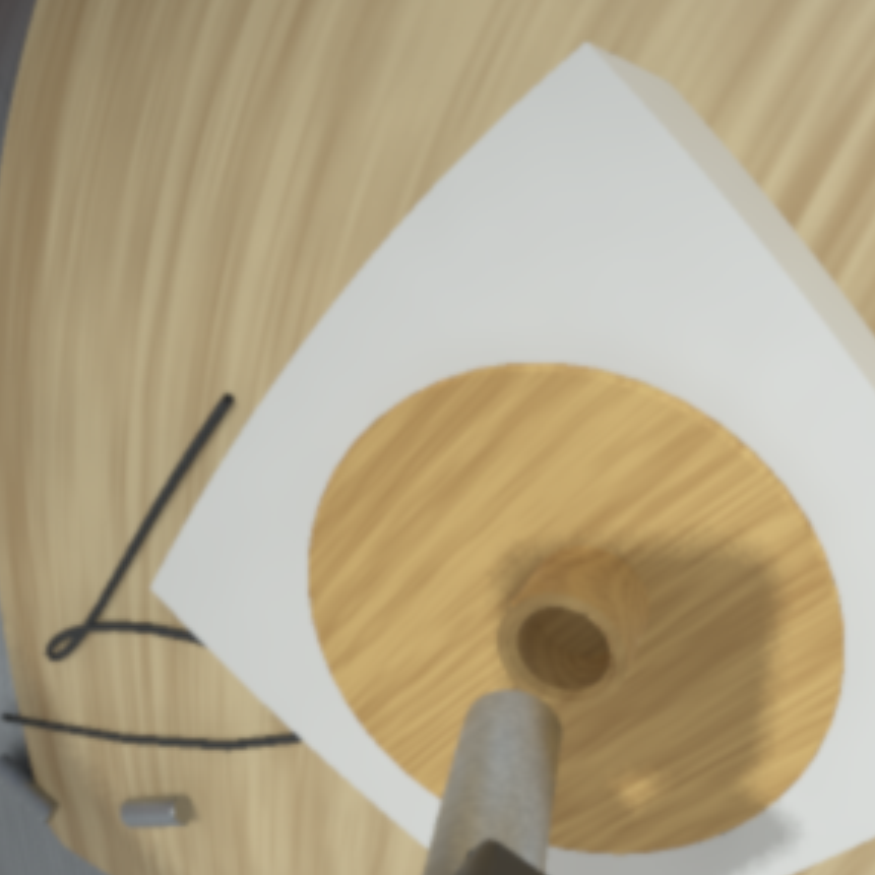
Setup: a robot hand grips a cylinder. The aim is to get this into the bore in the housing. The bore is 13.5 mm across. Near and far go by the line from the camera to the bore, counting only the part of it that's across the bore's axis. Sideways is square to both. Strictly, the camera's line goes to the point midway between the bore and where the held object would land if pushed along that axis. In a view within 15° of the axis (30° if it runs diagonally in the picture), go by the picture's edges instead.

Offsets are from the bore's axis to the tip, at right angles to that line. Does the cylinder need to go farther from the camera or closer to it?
Farther from the camera, by 3.1 mm.
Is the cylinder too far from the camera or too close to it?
Too close to the camera, by 3.1 mm.
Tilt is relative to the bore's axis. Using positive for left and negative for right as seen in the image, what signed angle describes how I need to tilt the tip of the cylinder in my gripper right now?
-10°
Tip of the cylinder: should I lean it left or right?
Right.
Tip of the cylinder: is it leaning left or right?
Left.
